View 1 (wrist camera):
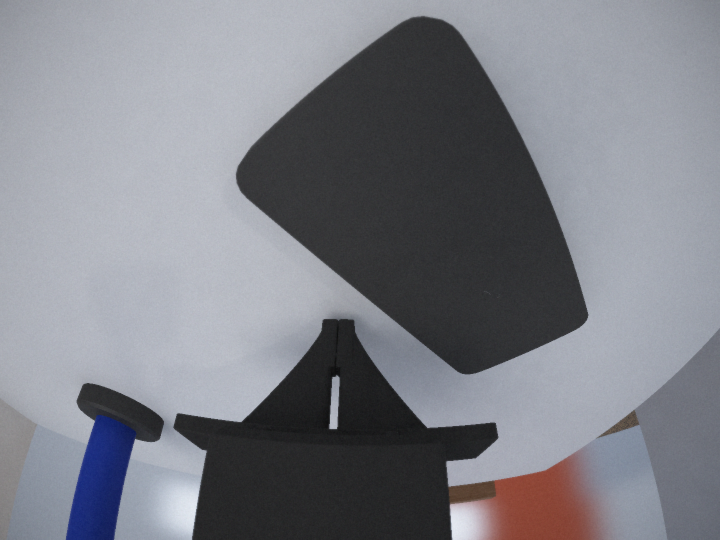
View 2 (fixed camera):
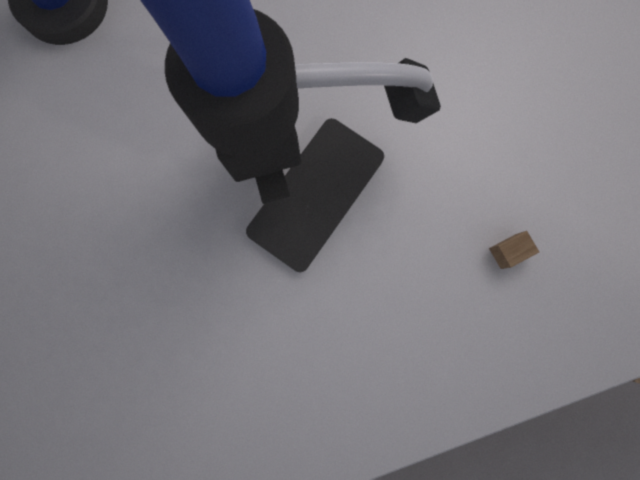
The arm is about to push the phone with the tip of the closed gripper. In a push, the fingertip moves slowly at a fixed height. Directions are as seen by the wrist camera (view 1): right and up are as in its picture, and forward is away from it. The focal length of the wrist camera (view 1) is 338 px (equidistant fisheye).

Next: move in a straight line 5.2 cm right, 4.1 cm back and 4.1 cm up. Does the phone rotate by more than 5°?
Yes.

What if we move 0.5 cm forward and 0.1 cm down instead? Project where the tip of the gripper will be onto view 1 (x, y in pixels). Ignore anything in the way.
[339, 325]

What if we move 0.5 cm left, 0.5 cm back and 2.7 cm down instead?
[327, 392]
